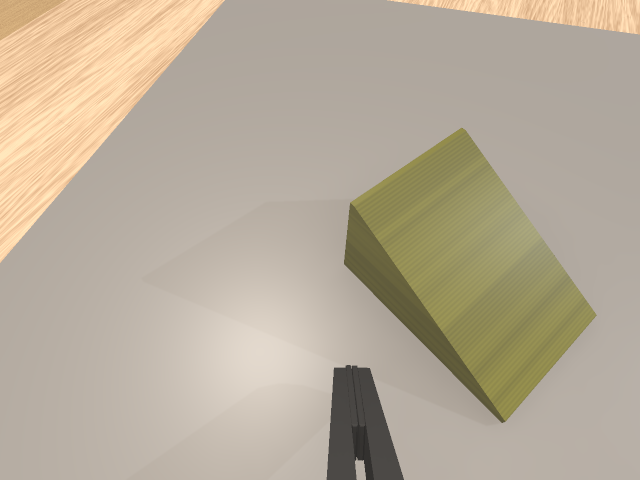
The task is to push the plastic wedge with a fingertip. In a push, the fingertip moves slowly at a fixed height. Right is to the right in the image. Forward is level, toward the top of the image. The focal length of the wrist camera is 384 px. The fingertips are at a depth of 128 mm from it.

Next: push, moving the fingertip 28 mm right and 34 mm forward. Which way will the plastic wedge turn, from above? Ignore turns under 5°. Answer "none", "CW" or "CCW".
none

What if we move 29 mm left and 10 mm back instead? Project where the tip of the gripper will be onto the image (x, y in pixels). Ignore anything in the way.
(263, 413)

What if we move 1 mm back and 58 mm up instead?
(369, 315)

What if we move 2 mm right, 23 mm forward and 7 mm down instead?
(352, 322)
